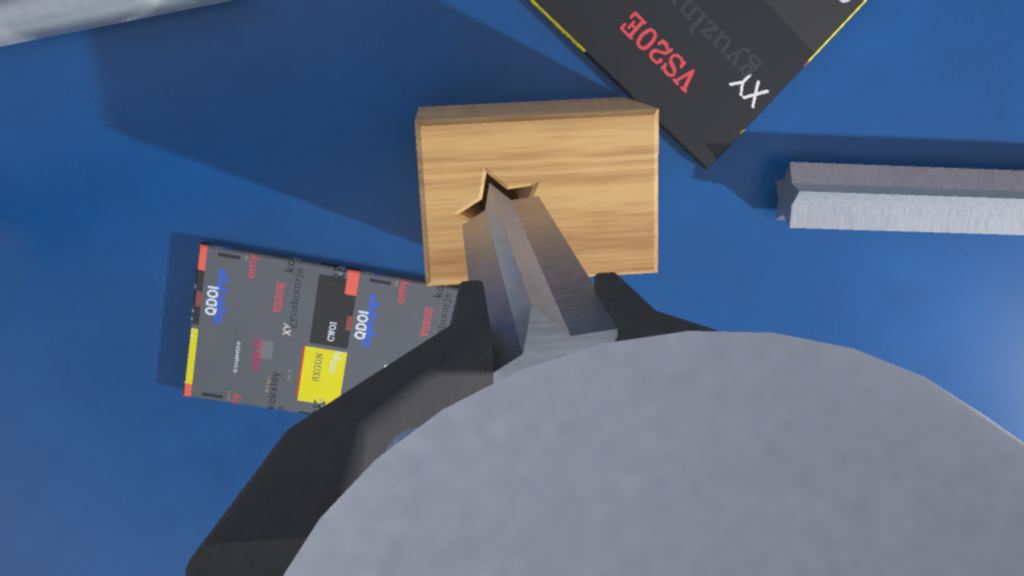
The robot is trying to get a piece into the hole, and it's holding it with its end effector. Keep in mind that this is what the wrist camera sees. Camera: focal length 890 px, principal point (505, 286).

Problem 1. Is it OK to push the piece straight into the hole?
Yes. It's lined up and straight, so guide it straight in.
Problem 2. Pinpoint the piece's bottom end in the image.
(504, 222)
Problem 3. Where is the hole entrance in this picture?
(501, 211)
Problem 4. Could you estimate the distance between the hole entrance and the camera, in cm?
25.2 cm
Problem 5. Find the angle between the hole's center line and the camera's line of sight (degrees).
11
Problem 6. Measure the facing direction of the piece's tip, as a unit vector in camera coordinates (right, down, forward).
[-0.07, -0.27, 0.96]
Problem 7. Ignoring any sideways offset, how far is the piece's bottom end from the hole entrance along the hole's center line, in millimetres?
Can't tell exactly when looking along the axis: roughly 9 to 35 mm. A look from the side would settle it.
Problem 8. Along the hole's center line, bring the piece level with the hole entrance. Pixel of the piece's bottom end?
(501, 212)
